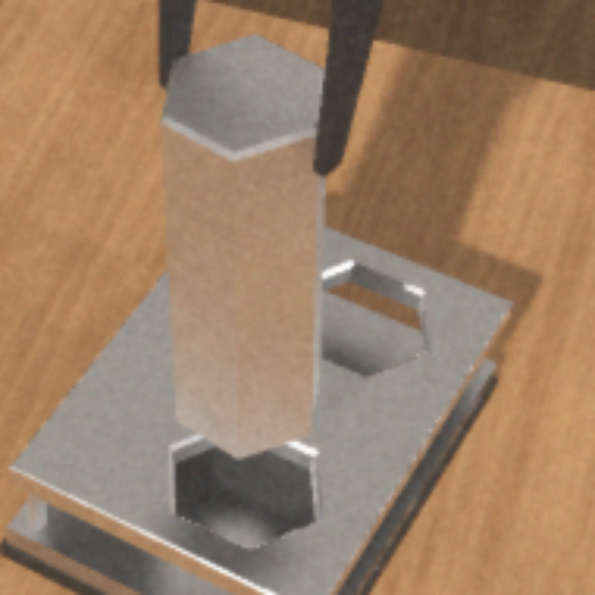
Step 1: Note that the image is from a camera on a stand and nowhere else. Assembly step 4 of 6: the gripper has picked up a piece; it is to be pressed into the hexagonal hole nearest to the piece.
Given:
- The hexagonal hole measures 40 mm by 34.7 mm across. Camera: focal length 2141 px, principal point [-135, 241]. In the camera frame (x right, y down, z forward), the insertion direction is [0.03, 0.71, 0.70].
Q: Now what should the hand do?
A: Tilt the piece's top 5° to the right and 6° away from the viewer, pivoting on its tip. Twist it 10° anticlockwise, as seen from its top. Shift the piece 2.2 mm to the right and 1.8 mm toward the viewer. Then slide it straight in.
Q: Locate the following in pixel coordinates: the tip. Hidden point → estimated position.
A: [248, 400]
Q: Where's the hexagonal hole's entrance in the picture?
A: [245, 482]
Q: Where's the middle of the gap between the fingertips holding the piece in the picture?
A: [247, 126]
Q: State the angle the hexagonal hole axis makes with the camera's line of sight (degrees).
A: 40
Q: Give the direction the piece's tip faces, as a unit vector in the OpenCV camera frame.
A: [0.14, 0.65, 0.74]
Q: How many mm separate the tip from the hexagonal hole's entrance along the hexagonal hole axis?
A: 27.8 mm
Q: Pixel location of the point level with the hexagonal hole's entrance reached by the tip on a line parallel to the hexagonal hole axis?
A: [237, 475]
